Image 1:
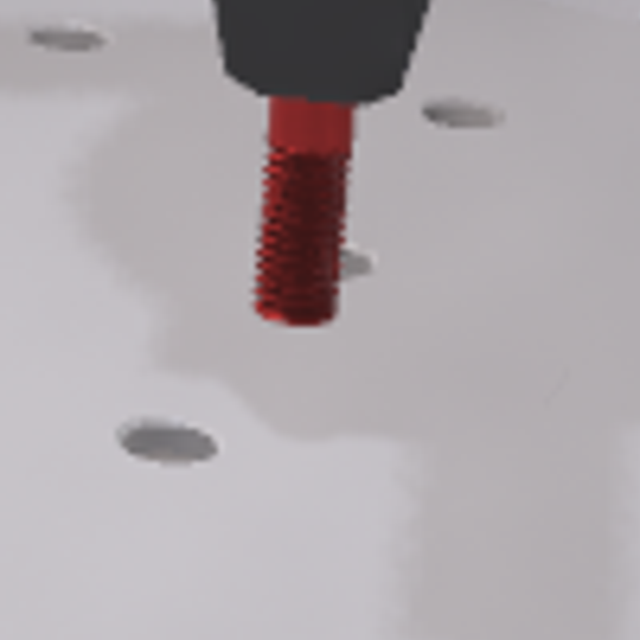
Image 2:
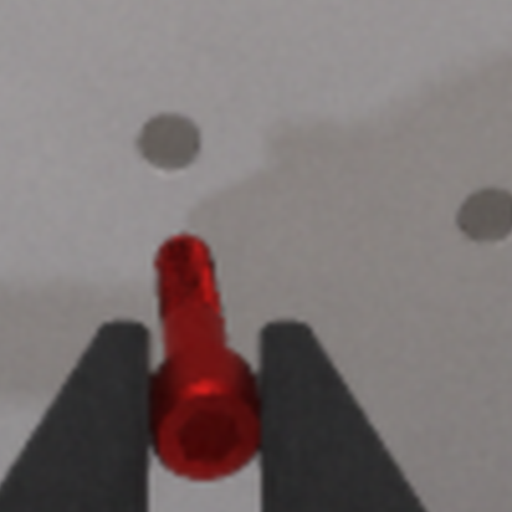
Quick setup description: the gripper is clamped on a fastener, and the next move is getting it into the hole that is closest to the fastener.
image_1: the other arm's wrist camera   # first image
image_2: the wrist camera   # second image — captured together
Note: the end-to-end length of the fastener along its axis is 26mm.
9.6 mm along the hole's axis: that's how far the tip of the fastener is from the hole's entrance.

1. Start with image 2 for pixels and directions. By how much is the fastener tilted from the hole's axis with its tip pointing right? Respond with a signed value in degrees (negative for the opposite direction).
-6
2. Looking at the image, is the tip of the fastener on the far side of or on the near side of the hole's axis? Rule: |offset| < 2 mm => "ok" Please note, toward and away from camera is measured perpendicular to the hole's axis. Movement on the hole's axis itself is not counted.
far side
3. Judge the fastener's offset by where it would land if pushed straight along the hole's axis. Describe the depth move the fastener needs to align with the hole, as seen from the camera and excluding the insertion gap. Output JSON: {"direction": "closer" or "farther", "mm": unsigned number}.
{"direction": "closer", "mm": 7.8}
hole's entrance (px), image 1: (169, 439)
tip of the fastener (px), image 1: (294, 313)
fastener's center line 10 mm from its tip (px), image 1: (307, 172)
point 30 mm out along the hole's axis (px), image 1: (194, 23)
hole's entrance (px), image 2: (169, 145)
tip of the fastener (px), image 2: (183, 258)
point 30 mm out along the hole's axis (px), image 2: (158, 307)
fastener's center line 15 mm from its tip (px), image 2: (196, 350)
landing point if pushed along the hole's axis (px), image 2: (184, 210)
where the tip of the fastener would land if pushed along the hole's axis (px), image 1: (284, 440)
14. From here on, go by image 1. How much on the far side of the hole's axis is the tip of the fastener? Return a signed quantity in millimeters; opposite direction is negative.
+1.1
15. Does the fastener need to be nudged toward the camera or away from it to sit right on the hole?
Toward it
